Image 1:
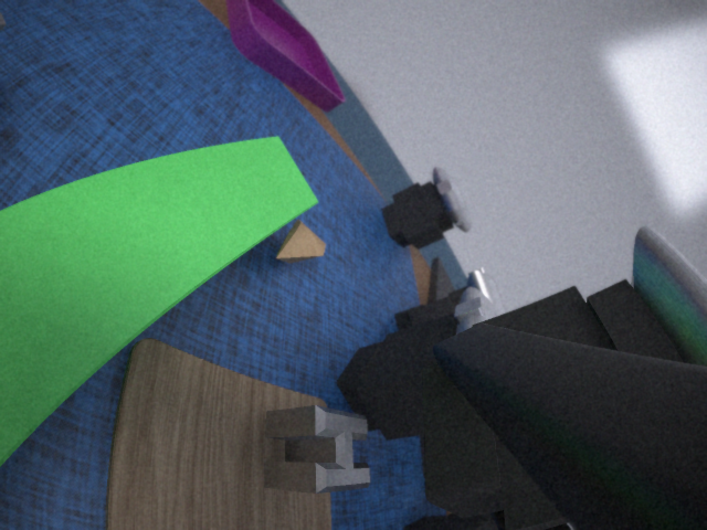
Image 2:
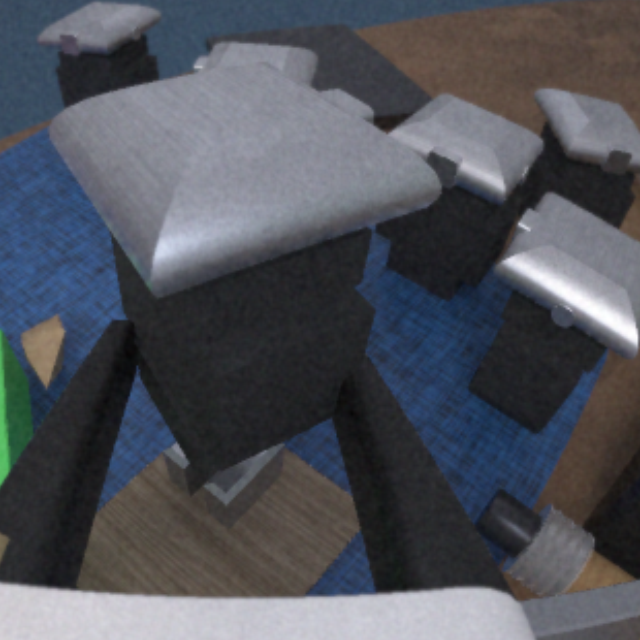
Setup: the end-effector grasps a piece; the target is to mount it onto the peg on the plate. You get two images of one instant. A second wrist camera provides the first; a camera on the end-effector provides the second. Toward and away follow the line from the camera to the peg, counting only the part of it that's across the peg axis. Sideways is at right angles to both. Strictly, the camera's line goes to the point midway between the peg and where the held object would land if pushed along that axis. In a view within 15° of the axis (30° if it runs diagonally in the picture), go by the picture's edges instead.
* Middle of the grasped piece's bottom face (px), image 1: [445, 449]
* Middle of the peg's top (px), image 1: [349, 450]
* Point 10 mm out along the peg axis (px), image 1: [378, 447]
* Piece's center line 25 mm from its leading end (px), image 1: [541, 423]
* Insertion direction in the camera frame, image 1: [-0.82, 0.37, 0.43]
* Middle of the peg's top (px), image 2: [223, 444]
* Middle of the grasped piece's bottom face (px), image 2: [227, 395]
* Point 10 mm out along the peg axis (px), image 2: [222, 428]
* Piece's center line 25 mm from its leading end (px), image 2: [228, 324]
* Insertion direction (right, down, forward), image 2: [0.03, 0.60, 0.80]
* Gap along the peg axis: 29.6 mm
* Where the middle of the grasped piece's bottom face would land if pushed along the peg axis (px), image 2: [230, 450]
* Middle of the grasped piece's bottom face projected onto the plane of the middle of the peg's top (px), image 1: [349, 459]
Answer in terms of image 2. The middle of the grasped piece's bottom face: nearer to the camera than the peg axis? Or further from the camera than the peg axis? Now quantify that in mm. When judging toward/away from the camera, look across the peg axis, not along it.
2.1 mm nearer
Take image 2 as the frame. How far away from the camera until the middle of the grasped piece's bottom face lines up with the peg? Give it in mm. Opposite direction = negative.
2.1
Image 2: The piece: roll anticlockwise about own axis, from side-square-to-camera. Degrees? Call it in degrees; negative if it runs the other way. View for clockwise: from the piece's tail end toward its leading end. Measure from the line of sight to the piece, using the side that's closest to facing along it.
29
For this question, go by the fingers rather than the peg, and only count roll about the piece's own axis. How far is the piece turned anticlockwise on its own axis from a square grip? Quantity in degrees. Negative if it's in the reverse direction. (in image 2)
29
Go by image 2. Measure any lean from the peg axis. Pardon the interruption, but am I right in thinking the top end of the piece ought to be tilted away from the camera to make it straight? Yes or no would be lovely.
No
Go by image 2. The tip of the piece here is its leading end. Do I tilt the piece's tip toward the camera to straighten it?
No.
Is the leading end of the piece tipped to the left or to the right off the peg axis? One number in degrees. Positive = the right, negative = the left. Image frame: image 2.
-2
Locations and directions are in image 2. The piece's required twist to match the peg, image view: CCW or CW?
CCW
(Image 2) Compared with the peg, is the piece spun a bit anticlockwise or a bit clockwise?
clockwise
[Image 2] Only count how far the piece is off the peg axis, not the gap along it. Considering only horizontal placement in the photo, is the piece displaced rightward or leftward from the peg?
It's displaced rightward.
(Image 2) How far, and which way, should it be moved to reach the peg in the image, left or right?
2.0 mm left
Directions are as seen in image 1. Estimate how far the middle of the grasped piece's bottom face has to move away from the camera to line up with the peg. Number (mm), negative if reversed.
0.2
